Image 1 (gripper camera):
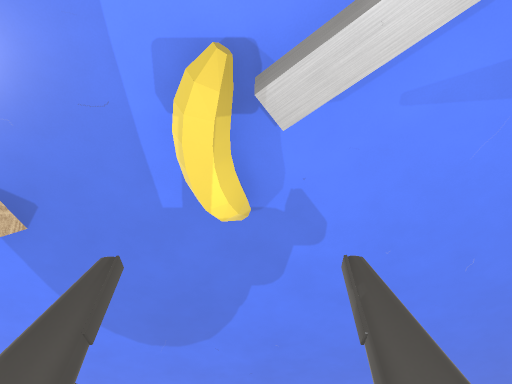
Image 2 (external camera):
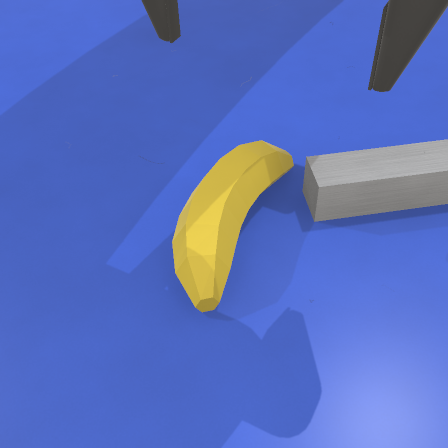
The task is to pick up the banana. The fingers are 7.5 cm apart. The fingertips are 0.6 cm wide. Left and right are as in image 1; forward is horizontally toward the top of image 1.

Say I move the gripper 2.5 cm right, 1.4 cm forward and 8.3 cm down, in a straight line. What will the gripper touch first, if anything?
The banana

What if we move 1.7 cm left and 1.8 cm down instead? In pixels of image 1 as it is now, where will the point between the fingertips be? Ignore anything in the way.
[191, 223]

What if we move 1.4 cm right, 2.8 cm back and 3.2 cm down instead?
[269, 245]
